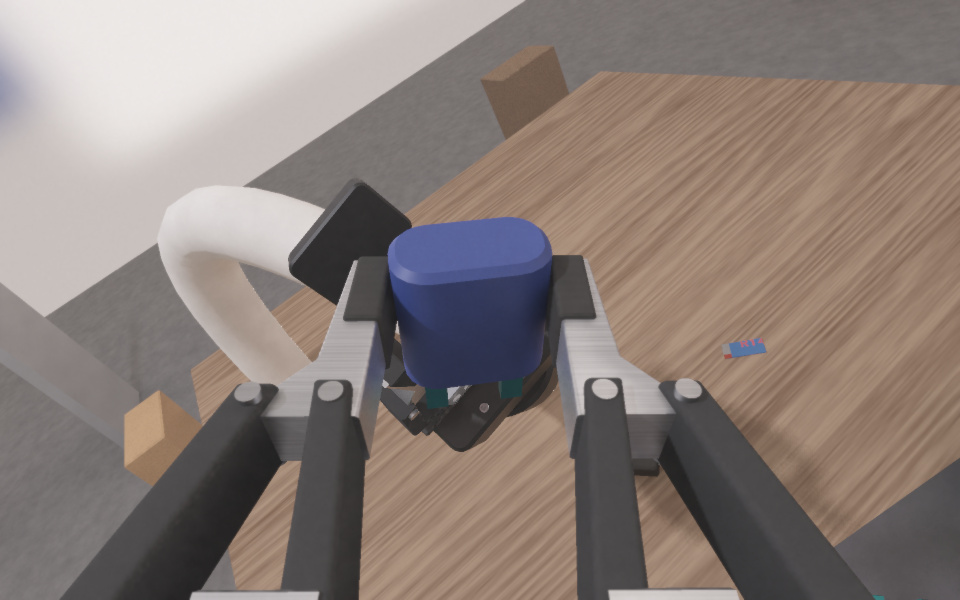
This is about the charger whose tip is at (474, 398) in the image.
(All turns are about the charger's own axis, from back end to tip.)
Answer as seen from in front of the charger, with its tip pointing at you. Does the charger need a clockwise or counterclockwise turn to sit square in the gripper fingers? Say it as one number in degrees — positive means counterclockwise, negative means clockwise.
9
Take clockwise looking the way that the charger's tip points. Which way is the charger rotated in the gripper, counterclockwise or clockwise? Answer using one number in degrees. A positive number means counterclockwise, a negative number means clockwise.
9
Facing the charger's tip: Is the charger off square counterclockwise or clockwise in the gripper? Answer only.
clockwise
